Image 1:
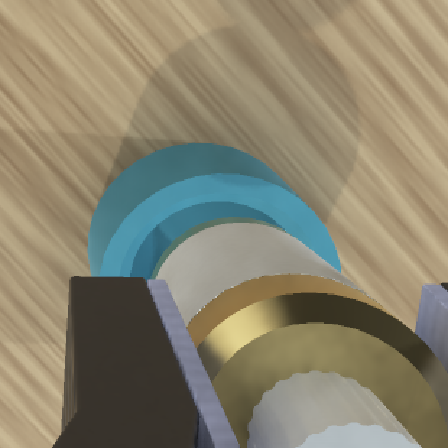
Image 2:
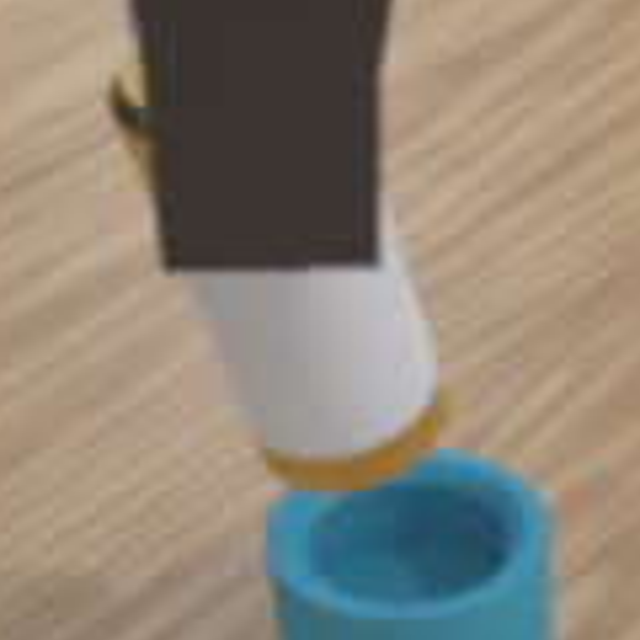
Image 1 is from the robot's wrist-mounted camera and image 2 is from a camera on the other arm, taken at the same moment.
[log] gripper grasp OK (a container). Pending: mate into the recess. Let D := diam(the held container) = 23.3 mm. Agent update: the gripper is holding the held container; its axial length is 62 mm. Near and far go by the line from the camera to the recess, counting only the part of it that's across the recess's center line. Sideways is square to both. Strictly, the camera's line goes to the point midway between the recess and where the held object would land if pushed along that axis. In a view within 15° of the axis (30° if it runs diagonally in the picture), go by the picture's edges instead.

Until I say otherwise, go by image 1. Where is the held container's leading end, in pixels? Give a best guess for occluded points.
x=235, y=302

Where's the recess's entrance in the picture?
x=219, y=289

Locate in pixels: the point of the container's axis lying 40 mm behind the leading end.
x=296, y=401

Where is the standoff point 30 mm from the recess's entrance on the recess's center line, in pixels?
x=277, y=394

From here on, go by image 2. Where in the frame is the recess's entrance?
x=407, y=529

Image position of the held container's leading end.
x=357, y=435

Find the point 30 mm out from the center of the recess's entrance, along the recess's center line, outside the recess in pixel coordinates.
x=387, y=316

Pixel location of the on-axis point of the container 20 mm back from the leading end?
x=306, y=301

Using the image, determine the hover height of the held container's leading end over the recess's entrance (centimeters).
1.59 cm

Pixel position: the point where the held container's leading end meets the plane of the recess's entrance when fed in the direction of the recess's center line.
x=369, y=543

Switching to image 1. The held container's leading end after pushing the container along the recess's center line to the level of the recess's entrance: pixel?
x=209, y=256

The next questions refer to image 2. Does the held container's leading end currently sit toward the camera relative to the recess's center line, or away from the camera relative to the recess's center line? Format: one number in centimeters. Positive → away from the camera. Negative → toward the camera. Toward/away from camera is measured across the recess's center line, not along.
-0.23

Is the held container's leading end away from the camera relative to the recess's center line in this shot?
No

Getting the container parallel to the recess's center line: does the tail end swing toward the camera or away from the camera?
Away

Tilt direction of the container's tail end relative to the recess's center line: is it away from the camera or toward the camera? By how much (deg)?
Toward, 8°

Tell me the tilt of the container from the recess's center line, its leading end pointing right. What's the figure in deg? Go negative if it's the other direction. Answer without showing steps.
11
